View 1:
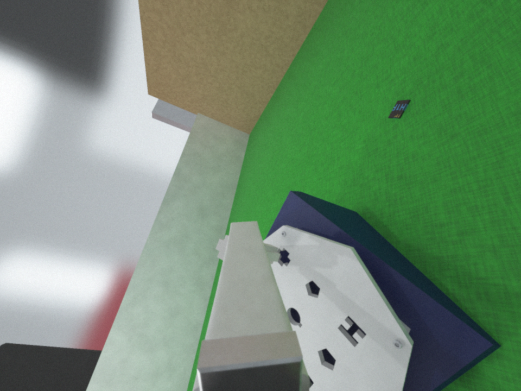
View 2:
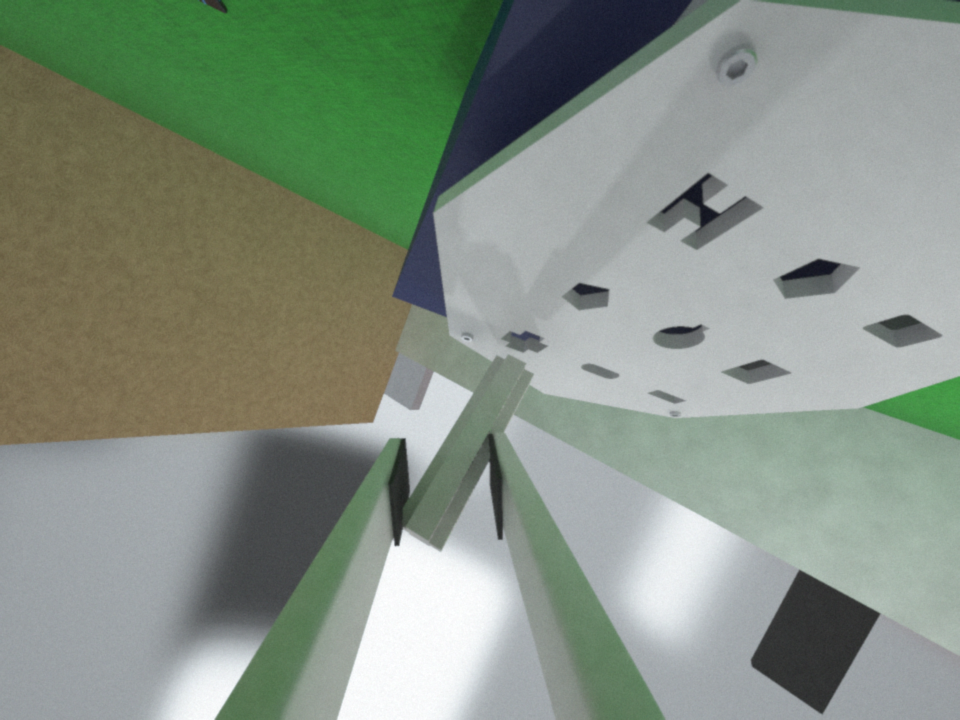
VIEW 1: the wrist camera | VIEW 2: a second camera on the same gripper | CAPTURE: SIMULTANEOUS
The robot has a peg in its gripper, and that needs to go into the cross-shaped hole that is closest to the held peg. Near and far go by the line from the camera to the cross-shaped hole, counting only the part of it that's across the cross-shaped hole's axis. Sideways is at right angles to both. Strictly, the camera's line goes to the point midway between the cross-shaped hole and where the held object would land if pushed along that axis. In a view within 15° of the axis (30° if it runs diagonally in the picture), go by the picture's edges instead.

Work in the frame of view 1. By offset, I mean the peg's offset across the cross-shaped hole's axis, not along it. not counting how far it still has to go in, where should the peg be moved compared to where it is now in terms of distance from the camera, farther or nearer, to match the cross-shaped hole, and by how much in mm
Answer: nearer, 4 mm

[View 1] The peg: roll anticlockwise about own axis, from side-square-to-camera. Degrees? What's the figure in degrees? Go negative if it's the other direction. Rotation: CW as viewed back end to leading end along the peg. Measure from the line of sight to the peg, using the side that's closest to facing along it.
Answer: -15

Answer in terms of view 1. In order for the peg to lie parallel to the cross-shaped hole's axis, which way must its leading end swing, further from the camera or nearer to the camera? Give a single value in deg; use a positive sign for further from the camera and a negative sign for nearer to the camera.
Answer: -17

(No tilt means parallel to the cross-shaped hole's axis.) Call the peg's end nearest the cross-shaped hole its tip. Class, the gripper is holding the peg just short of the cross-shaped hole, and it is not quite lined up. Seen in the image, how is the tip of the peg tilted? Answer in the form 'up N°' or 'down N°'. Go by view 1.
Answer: down 10°

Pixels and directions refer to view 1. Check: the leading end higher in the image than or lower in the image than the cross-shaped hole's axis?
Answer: higher

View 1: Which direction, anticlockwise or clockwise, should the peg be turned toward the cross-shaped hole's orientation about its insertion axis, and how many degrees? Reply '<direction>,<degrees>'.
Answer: clockwise,20

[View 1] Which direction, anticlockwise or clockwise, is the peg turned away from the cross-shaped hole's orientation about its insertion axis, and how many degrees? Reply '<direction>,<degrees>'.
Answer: anticlockwise,20
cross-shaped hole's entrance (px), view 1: [282, 257]
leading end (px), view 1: [272, 254]
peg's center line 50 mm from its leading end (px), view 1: [240, 250]
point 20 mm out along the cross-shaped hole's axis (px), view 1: [268, 261]
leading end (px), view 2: [513, 369]
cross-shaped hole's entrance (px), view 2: [524, 342]
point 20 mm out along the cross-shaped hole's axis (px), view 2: [516, 391]
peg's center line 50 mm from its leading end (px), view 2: [447, 485]
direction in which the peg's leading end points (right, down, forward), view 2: [0.47, -0.73, 0.50]
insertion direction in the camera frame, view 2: [0.19, -0.90, 0.40]
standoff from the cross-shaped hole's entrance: 9 mm
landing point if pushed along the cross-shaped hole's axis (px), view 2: [517, 348]
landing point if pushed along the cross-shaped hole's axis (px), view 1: [278, 252]

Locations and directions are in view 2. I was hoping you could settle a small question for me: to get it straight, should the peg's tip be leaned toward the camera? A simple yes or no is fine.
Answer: Yes
